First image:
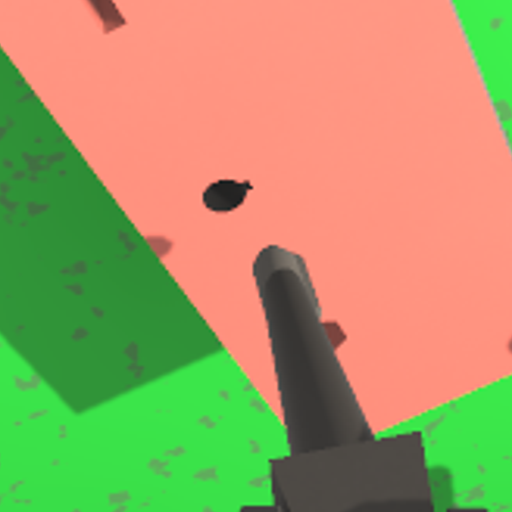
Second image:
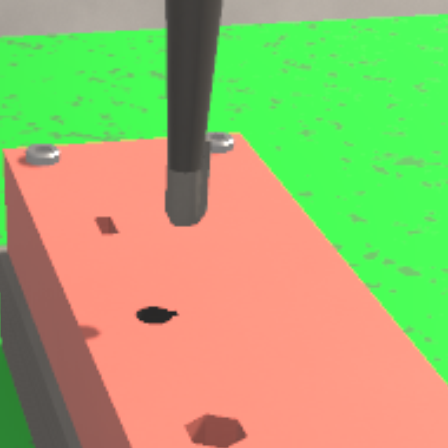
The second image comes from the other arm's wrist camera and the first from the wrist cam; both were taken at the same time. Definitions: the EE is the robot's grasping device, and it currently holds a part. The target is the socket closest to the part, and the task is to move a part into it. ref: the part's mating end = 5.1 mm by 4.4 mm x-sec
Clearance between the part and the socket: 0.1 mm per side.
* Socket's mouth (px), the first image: (224,196)
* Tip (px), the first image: (271,256)
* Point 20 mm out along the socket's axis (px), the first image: (259,334)
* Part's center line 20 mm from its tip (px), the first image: (313,390)
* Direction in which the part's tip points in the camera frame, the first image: [-0.22, -0.51, 0.83]
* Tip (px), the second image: (182,223)
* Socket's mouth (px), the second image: (154,315)
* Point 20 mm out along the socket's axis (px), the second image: (159,159)
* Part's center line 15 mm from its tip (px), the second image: (189,93)
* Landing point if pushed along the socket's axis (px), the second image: (177,311)
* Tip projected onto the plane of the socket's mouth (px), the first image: (250,180)

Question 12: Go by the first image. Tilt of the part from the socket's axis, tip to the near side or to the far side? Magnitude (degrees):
Far side, 9 deg

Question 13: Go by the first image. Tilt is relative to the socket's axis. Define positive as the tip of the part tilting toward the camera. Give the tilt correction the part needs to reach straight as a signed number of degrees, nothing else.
9

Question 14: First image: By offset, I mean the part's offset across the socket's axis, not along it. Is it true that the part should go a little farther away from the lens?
Yes

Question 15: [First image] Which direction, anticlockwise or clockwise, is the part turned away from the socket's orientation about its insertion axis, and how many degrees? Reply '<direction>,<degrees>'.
clockwise,21

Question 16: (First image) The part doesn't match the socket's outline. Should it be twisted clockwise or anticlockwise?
anticlockwise

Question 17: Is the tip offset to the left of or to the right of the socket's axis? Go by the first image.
Right
